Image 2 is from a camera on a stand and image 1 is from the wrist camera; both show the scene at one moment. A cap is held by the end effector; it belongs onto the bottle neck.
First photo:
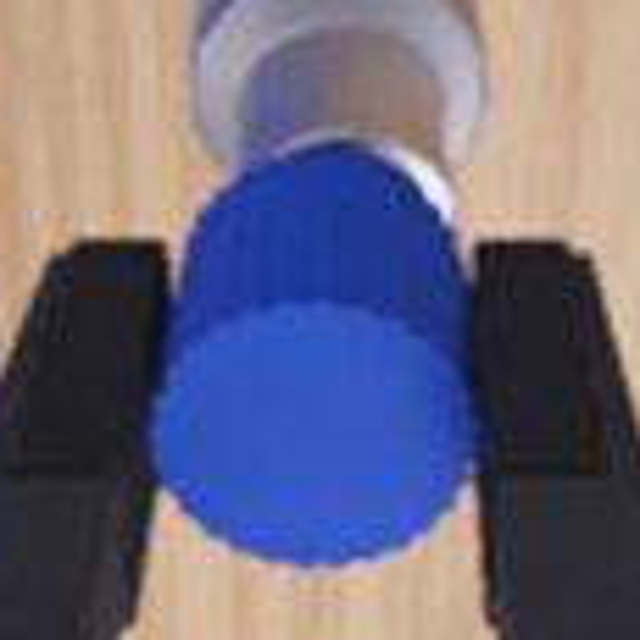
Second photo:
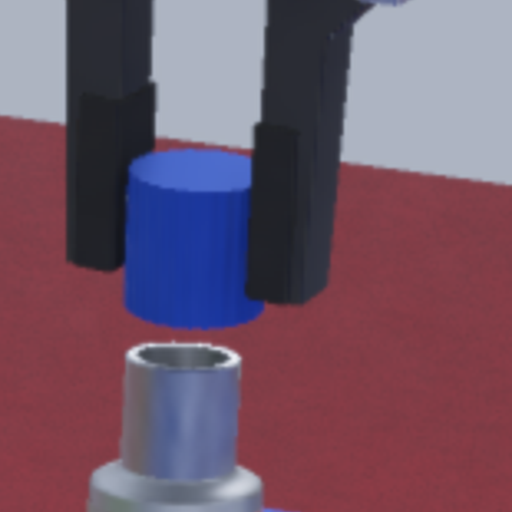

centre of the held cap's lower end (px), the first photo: [323, 275]
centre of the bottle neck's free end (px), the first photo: [345, 226]
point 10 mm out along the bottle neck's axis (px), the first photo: [348, 294]
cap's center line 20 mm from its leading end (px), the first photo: [315, 410]
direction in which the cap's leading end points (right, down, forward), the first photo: [0.00, -0.48, 0.88]
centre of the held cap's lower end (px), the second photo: [193, 305]
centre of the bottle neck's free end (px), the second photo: [183, 355]
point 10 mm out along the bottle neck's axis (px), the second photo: [186, 298]
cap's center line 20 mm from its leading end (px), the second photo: [199, 192]
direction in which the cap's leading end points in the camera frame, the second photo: [-0.06, 0.97, 0.22]
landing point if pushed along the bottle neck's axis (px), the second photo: [190, 359]
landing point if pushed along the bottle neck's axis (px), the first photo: [321, 211]
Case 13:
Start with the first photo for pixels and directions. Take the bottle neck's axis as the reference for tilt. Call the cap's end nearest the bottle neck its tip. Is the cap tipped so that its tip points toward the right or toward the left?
Its tip points toward the right.
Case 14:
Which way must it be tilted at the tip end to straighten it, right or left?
left
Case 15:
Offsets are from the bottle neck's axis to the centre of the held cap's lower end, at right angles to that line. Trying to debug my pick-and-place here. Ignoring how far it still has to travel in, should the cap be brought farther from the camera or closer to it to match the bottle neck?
Farther
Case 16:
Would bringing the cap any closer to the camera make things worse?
Yes
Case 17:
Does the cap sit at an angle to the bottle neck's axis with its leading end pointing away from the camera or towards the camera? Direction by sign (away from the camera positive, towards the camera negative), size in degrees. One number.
7
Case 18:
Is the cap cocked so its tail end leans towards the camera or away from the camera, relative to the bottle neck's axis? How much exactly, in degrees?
towards, 7 degrees
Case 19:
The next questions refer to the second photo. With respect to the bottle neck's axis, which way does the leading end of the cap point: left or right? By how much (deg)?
0 degrees
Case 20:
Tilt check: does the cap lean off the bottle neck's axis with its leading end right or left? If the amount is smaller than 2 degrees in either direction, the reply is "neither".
neither
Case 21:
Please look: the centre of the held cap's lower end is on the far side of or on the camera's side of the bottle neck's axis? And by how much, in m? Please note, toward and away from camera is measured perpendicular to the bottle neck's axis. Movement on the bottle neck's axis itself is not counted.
camera's side, 0.0024 m
